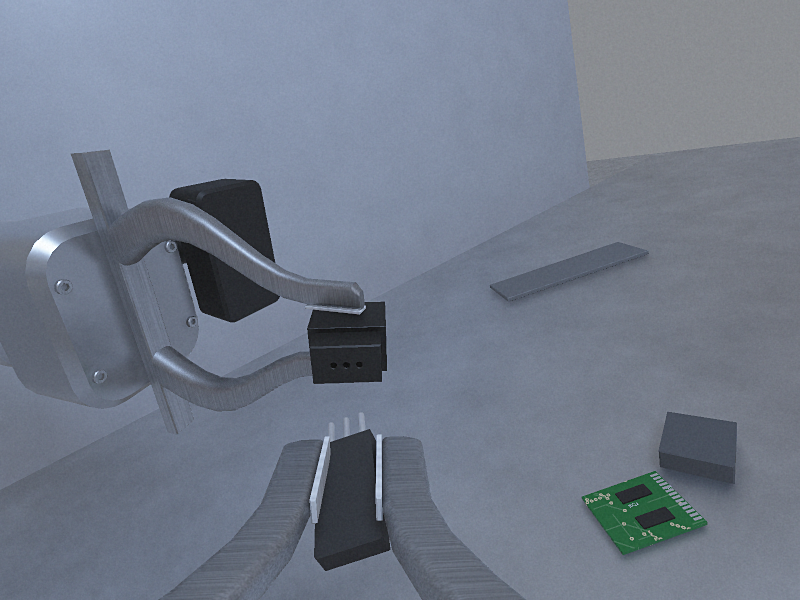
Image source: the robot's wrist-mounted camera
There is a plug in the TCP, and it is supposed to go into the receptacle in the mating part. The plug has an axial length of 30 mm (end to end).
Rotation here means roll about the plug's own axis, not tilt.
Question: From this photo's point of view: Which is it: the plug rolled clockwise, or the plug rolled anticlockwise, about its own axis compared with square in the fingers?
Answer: anticlockwise
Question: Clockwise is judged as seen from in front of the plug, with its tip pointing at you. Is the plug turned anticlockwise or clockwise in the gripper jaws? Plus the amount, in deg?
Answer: 17° clockwise
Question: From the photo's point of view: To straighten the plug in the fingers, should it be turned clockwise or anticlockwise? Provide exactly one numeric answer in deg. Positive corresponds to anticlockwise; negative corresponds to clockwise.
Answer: -17
